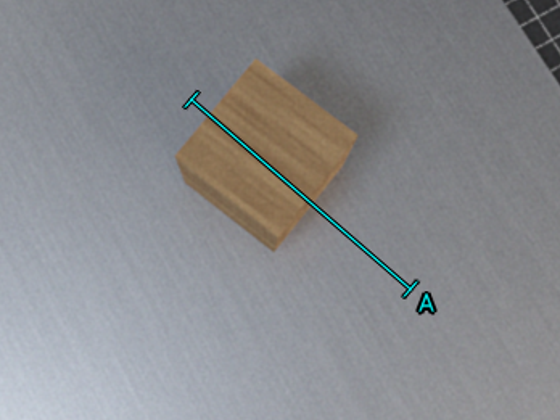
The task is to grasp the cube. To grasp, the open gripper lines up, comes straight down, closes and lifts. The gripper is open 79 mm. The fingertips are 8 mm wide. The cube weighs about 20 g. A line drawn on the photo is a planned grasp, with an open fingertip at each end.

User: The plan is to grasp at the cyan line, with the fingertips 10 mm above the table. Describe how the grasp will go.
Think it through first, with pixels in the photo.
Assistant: Open fingertips: (191, 99) and (410, 289)
Way in: clear.
The fingers overlap it by 22 mm from their tips.
Width at the pads: 31 mm
Once gripped, the pads press on it head-on.
Weight: about 20 g
Center of mass: (265, 160), 1 mm horizontally from the middle of where it's gripped
The pads can hold that.
Answer: It's held firmly, and lifts cleanly.
